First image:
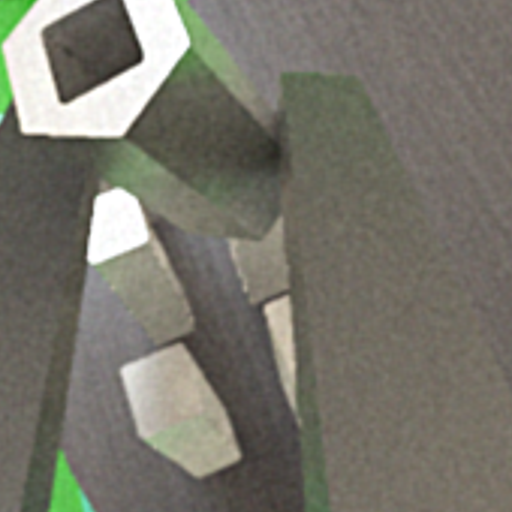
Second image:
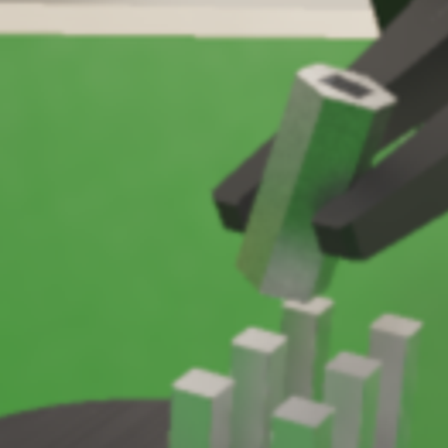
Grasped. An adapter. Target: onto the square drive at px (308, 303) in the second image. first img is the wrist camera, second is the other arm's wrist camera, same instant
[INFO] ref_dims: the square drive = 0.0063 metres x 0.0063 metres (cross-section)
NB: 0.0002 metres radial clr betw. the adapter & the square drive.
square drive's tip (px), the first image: [306, 325]
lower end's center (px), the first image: [235, 172]
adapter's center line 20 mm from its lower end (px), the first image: [155, 101]
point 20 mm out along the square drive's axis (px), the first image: [301, 264]
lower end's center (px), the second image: [281, 279]
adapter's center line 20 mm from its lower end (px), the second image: [322, 158]
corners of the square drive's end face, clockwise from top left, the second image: [281, 305], [298, 292], [334, 301], [318, 314]
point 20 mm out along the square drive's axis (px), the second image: [317, 182]
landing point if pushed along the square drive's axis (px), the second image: [277, 333]
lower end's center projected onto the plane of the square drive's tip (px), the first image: [242, 204]
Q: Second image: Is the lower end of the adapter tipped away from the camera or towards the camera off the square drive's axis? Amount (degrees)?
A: 6° away
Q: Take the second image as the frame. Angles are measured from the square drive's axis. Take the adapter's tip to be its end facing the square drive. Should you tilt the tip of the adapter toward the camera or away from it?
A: toward
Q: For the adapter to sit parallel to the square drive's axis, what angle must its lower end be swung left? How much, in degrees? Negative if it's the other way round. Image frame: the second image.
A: -13
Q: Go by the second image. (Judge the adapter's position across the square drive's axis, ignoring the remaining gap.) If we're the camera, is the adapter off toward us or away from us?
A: toward us
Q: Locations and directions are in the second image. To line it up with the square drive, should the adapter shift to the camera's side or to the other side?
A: the other side
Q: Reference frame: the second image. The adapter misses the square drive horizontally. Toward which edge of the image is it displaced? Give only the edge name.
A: left
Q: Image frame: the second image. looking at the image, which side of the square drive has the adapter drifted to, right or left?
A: left
